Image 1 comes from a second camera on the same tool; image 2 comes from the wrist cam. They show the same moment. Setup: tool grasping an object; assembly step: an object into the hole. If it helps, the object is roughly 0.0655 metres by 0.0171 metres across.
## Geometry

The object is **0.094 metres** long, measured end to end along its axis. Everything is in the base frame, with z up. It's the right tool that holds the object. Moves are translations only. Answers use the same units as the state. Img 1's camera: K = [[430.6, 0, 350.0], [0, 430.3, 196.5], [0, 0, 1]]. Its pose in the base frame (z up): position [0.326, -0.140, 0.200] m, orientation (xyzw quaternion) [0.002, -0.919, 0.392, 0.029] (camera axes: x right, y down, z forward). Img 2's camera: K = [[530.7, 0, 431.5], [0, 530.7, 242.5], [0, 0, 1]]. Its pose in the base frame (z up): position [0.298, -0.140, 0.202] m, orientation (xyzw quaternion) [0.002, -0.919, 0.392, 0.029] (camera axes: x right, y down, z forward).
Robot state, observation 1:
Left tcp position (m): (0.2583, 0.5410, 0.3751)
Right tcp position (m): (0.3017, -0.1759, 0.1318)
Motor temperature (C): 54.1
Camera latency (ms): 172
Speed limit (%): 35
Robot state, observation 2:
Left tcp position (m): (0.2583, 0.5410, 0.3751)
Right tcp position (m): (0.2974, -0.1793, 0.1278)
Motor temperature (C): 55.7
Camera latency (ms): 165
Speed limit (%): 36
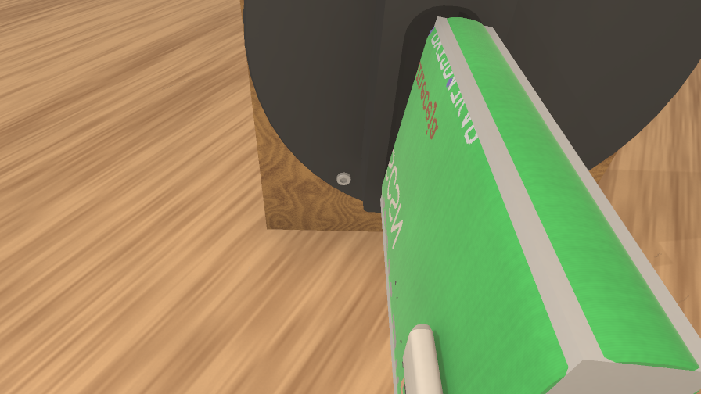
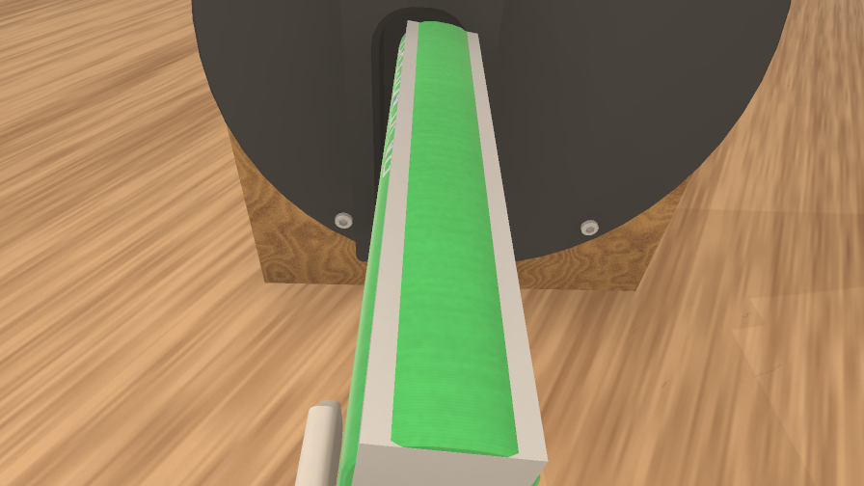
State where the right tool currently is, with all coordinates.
(0.2974, -0.1793, 0.1278)

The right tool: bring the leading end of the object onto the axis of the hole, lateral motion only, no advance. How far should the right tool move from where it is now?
(0.0004, 0.0000, 0.0001)
